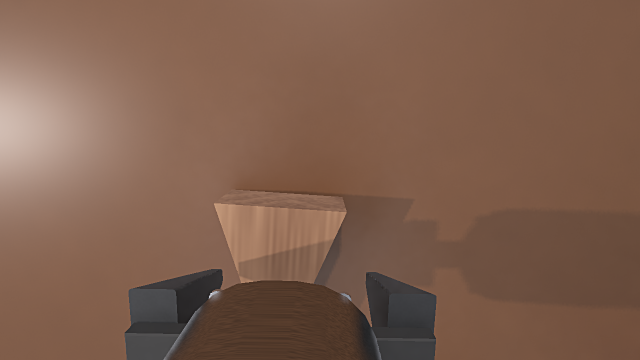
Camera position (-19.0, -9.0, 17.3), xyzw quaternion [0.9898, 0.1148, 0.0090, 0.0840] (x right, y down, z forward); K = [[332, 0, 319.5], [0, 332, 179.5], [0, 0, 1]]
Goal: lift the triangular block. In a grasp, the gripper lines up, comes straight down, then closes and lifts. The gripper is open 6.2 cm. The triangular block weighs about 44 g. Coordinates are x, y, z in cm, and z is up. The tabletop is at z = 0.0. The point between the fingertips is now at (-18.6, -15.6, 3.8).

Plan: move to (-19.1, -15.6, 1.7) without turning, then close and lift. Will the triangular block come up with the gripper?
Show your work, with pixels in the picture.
Open fingertips: (225, 253) and (350, 256)
Their height above the table: 1.7 cm
Way in: clear.
The fingers overlap it by 1.4 cm from their tips.
Width at the pads: 4.3 cm
Once gripped, the pads press on it about 20° from head-on.
Weight: about 44 g
Center of mass: (281, 252), 0.1 cm horizontally from the middle of where it's gripped
The pads can hold that.
Answer: Yes.

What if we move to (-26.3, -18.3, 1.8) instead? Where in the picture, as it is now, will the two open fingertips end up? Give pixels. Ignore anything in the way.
(71, 272) and (196, 275)

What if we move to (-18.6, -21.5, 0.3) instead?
(222, 341) and (331, 343)

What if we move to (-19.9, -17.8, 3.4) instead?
(189, 308) and (325, 311)

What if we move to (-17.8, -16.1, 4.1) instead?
(237, 293) and (382, 296)

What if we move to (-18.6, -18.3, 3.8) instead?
(211, 331) and (350, 334)

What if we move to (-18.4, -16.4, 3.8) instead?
(223, 293) and (364, 296)

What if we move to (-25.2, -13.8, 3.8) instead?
(75, 202) and (224, 205)
